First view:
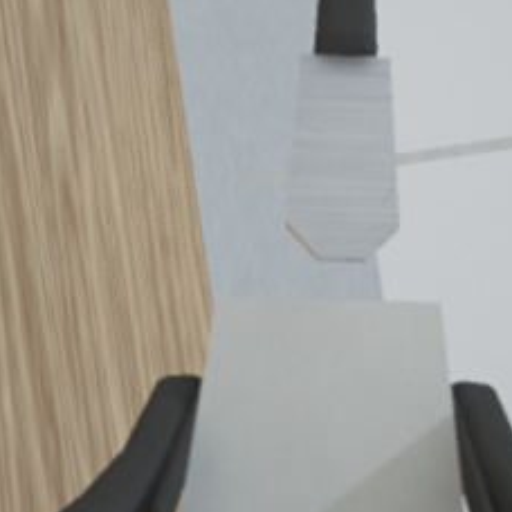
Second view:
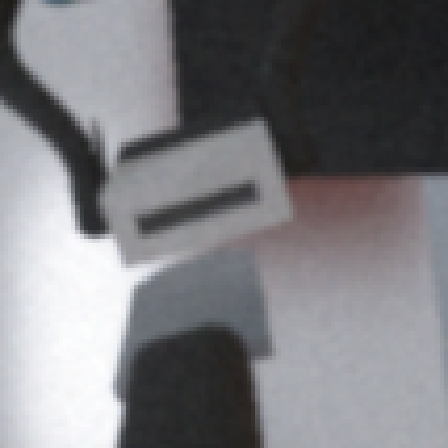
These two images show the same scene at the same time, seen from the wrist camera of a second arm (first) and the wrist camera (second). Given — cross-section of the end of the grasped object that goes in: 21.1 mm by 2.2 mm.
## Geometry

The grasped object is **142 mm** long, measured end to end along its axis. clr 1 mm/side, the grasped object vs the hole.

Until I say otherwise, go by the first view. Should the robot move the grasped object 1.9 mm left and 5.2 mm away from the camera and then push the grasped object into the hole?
No. That move goes the wrong way. Shift the grasped object 1.9 mm left and 5.2 mm toward the camera. Then slide it straight in.
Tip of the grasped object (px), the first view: (341, 260)
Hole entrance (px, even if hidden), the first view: (328, 325)
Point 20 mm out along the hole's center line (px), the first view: (330, 224)
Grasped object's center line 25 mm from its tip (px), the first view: (343, 160)
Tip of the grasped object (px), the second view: (195, 259)
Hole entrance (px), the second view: (197, 209)
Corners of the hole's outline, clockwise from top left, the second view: (133, 216), (254, 179), (261, 201), (140, 238)
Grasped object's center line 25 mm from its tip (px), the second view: (194, 299)
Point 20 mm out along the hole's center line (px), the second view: (197, 232)
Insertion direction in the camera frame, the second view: [0.00, -0.18, 0.98]
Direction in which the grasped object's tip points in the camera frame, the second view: [0.00, -0.18, 0.98]
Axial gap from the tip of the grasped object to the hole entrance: 16.3 mm
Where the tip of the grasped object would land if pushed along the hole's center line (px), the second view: (195, 238)
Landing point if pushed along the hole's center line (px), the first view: (340, 343)

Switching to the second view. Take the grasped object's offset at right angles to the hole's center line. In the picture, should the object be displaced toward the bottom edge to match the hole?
No

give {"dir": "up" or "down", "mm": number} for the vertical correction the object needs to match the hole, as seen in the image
{"dir": "up", "mm": 5.6}
